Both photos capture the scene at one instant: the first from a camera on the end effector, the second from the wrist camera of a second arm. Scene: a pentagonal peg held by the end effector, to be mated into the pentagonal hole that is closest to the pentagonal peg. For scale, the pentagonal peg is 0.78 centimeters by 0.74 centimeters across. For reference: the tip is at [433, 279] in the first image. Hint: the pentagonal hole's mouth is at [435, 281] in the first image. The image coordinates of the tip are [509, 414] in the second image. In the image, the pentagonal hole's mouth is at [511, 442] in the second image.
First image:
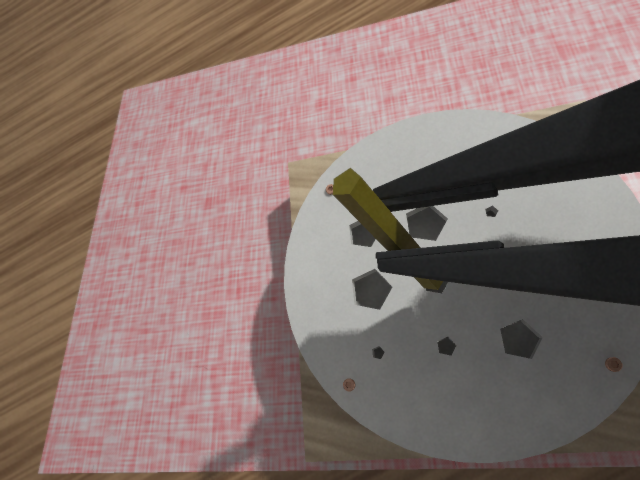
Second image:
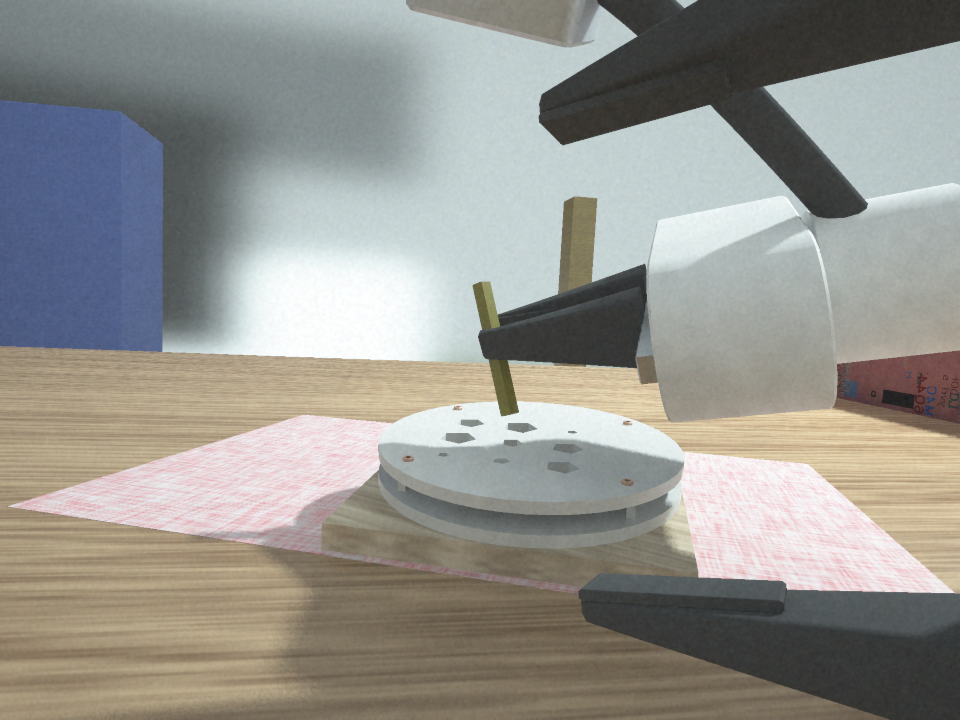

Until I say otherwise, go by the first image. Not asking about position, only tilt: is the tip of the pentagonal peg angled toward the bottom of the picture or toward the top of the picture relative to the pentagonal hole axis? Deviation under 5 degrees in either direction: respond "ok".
down

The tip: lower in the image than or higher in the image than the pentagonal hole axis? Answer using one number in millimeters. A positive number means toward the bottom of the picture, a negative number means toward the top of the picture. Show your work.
Tip at [433, 279], pentagonal hole at [435, 281]
Gap along the axis ≈ 12.8 mm
Pushed straight in, it lands at [433, 287]
Its miss has a component of 5.6 px toward the bottom of the picture
Scale that way ≈ 2.76 px/mm
Offset = 5.6 / 2.76 = 2.0 mm
Final answer: 2.0

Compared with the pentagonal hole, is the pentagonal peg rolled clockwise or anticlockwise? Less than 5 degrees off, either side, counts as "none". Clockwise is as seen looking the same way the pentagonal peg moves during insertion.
none

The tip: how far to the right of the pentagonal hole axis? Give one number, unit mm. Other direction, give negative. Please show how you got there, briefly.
Tip at [433, 279], pentagonal hole at [435, 281]
Gap along the axis ≈ 12.8 mm
Pushed straight in, it lands at [433, 287]
Its miss has a component of 2.1 px to the left
Scale that way ≈ 2.89 px/mm
Offset = 2.1 / 2.89 = 0.7 mm
Final answer: -0.7

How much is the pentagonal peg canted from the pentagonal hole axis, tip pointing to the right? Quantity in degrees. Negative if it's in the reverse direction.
18

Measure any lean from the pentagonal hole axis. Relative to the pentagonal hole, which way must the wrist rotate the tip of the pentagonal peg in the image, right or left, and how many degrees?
Left, 18 degrees
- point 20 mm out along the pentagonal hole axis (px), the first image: [435, 268]
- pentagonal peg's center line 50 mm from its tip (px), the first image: [359, 198]
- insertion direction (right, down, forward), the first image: [0.26, 0.29, 0.92]
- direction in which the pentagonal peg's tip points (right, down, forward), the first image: [0.55, 0.46, 0.70]
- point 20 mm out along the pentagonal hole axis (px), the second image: [513, 397]
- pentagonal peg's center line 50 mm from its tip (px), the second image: [484, 299]
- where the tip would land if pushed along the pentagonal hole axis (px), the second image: [508, 444]

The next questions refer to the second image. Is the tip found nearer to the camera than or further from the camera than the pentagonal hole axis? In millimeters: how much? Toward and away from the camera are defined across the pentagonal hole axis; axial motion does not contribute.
nearer, 1.8 mm

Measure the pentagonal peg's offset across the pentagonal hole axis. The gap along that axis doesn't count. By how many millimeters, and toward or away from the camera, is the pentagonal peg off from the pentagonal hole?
1.8 mm toward the camera.
